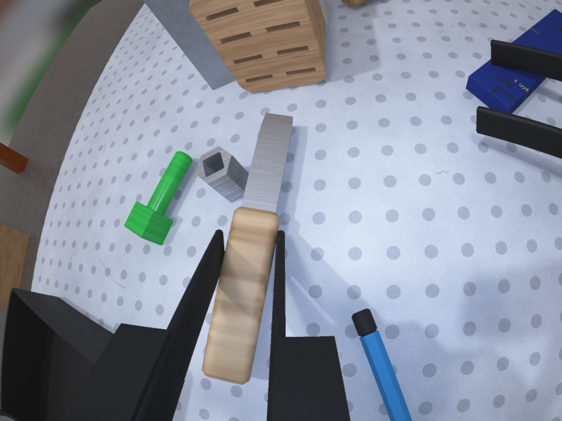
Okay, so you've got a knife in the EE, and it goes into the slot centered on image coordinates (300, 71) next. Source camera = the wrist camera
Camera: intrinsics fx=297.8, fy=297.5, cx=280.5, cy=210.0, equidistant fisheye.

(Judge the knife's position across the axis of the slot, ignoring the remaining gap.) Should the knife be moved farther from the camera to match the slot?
No

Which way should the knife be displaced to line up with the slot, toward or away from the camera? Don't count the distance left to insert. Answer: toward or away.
toward

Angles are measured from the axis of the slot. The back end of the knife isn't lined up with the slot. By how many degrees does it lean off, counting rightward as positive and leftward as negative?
-5°

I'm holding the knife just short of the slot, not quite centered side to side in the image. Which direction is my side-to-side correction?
Rightward.

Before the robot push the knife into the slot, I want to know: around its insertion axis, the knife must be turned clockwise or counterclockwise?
Counterclockwise

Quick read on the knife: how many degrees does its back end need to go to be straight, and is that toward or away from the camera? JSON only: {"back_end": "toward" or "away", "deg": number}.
{"back_end": "toward", "deg": 2}
